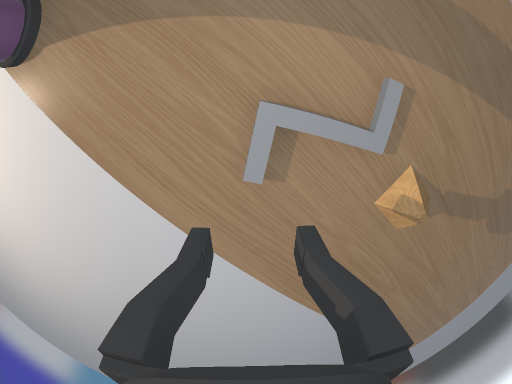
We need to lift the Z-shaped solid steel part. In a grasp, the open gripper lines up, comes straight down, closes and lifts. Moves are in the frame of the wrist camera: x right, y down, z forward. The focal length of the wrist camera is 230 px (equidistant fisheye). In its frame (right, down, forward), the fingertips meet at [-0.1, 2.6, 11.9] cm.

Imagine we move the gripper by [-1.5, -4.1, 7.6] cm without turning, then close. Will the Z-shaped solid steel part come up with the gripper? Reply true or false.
false

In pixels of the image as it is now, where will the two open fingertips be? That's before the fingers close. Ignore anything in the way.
[211, 175] and [262, 174]

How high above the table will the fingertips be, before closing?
0.8 cm

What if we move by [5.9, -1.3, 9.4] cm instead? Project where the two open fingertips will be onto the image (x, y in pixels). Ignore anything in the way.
[294, 206] and [338, 204]

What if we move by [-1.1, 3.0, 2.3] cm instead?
[203, 277] and [270, 277]

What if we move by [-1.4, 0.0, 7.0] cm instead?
[211, 223] and [264, 223]

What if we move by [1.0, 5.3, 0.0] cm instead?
[232, 327] and [307, 324]

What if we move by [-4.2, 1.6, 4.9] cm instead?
[171, 246] and [227, 247]

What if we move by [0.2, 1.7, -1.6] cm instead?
[211, 282] and [304, 280]

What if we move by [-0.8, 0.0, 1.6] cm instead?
[204, 236] and [277, 235]

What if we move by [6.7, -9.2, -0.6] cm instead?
[334, 73] and [397, 83]
